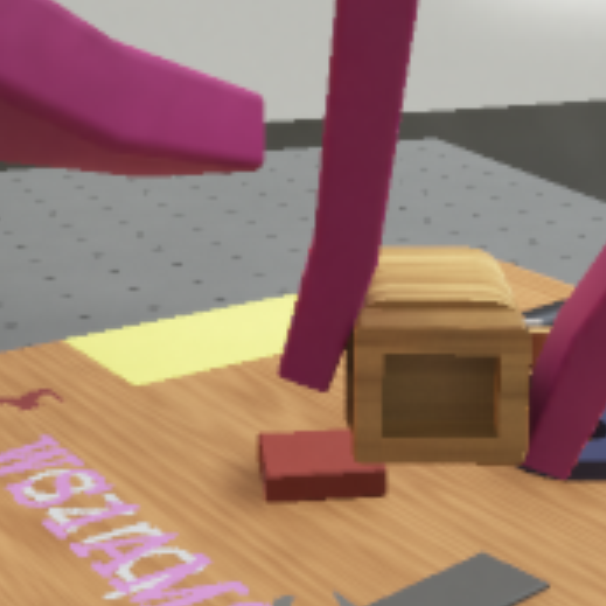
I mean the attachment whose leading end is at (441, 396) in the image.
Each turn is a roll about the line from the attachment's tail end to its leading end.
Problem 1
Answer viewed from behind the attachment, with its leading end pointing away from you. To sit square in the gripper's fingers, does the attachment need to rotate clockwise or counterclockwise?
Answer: Counterclockwise

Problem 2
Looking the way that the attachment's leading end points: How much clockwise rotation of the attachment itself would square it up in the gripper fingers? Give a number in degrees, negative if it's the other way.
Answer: -20

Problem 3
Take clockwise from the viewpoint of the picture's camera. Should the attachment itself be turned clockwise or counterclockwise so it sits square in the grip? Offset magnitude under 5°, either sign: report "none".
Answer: Clockwise

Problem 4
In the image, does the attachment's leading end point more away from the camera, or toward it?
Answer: Toward
